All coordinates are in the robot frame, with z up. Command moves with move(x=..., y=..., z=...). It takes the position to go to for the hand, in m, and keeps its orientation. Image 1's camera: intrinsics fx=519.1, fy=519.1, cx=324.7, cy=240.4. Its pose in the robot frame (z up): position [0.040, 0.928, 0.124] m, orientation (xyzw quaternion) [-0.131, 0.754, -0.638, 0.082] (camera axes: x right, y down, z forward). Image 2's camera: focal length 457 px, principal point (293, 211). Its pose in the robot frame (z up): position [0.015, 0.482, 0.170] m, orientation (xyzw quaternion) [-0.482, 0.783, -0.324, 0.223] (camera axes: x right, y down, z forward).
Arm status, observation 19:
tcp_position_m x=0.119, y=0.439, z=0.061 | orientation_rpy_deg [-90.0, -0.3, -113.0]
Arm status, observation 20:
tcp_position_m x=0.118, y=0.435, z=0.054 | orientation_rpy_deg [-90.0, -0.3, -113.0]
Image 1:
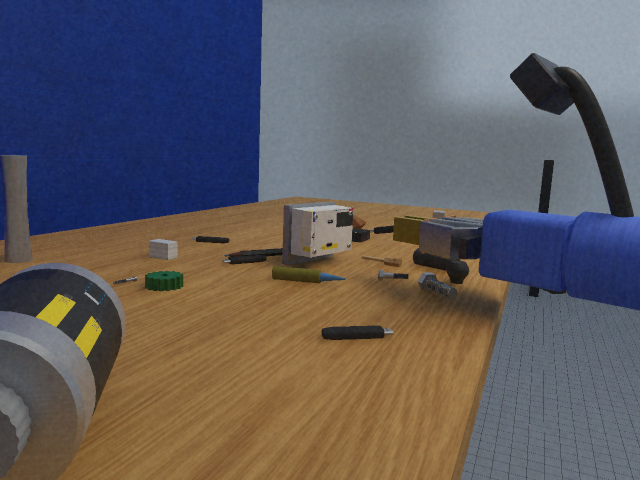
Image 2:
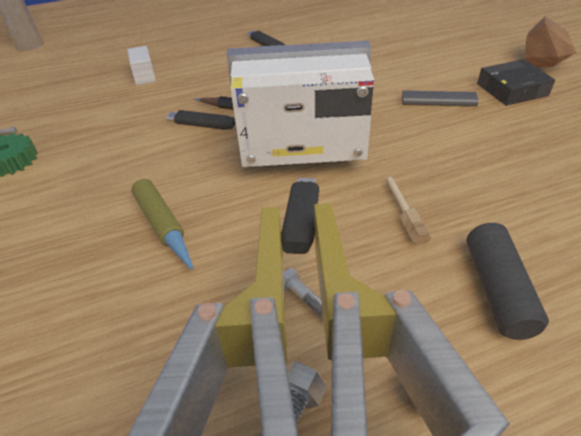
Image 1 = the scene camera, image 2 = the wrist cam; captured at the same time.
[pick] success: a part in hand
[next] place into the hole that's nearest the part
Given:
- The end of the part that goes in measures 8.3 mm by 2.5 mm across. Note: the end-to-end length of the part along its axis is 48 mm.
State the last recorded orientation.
[-90.0, -0.3, -113.0]
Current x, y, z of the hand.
x=0.118, y=0.435, z=0.054
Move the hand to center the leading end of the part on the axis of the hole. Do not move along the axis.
move(x=0.119, y=0.437, z=0.057)
